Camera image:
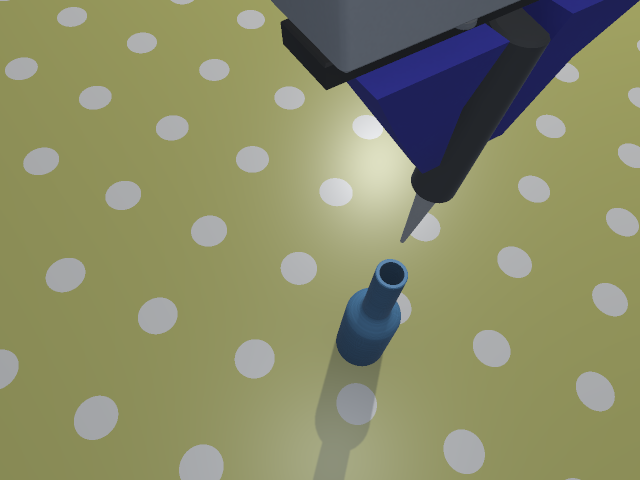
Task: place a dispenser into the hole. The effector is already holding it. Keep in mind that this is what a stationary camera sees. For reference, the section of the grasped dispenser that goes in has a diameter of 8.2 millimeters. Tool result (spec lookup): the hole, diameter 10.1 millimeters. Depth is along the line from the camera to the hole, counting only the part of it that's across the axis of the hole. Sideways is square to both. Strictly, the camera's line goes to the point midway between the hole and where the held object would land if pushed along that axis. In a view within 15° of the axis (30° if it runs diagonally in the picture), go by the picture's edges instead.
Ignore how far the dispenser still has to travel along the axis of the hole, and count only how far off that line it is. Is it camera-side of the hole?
No.
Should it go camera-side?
Yes.
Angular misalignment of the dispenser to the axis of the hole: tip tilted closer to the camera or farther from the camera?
closer
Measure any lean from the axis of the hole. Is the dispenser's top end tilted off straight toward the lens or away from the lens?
Away from the lens, 5 degrees.
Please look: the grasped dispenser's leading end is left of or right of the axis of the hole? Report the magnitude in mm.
left, 2 mm
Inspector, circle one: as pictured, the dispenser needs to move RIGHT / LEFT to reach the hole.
Right
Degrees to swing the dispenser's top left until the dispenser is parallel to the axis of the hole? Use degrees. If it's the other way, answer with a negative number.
3
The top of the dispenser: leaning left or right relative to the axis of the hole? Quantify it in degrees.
right, 3°
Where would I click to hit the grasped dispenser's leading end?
(402, 241)
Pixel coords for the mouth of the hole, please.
(391, 273)
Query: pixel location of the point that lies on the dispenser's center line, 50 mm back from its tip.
(450, 153)
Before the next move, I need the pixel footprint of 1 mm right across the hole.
2.5
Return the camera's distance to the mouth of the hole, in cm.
22.1 cm
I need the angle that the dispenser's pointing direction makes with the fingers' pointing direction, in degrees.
13°
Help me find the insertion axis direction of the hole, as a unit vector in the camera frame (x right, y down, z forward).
[-0.07, 0.48, 0.87]
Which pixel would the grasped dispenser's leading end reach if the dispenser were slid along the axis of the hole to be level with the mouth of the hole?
(391, 265)
